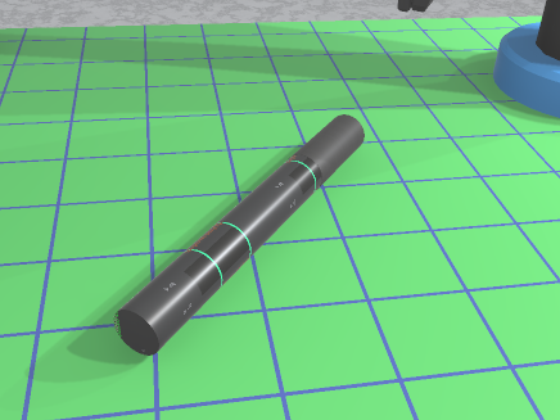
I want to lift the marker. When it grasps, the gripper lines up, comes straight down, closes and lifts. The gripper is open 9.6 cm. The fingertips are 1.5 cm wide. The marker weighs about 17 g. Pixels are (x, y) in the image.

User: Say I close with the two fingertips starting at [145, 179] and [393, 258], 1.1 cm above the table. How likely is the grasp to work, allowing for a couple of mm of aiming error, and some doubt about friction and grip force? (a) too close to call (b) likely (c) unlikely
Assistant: a
